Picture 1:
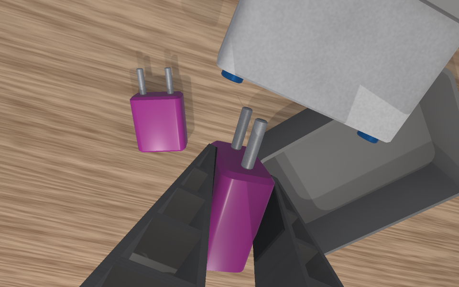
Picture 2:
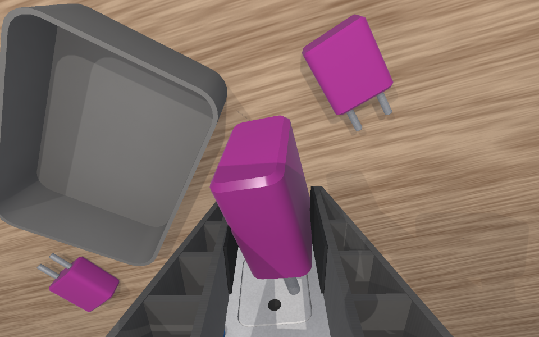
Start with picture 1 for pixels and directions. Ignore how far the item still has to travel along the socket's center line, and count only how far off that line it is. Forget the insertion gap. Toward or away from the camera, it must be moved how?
Away from the camera
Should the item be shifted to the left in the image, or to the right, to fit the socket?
It should be shifted to the right.
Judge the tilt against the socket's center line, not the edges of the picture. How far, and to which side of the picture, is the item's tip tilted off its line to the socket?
8.8° to the left
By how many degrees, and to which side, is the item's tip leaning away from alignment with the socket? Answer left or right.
8.8 degrees, left
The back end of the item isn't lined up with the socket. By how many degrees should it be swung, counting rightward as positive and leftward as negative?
-8.8°
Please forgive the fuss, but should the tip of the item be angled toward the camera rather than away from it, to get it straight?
Yes
